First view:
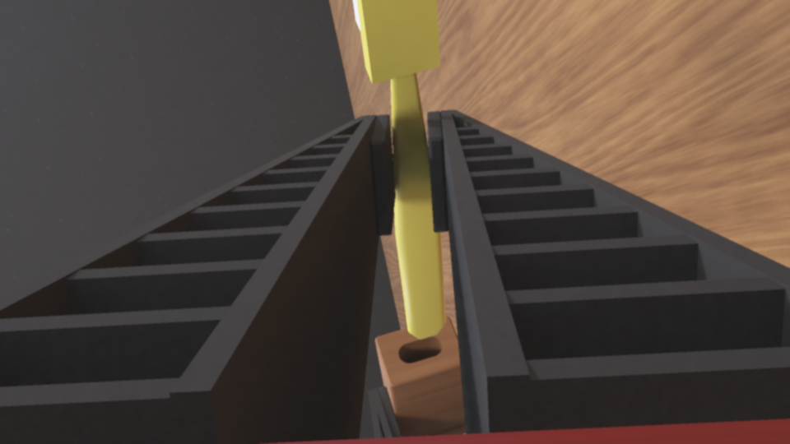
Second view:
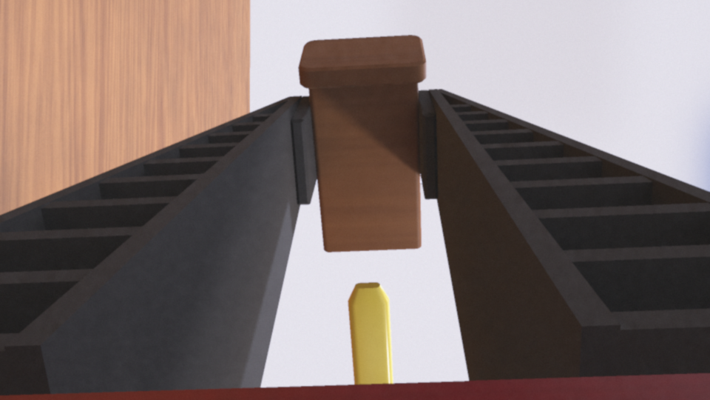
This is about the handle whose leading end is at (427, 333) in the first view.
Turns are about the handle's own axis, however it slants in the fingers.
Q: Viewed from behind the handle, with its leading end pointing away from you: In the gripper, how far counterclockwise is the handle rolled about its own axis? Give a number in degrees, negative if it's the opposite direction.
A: 15.1
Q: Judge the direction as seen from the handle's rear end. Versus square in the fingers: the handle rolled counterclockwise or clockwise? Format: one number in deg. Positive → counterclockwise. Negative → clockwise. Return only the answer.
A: 15.1
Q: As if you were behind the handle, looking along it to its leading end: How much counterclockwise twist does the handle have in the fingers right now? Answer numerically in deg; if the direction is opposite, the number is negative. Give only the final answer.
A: 15.1
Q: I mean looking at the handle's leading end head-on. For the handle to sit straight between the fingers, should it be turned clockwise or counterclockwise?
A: Counterclockwise
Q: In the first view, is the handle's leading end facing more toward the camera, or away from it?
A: Away
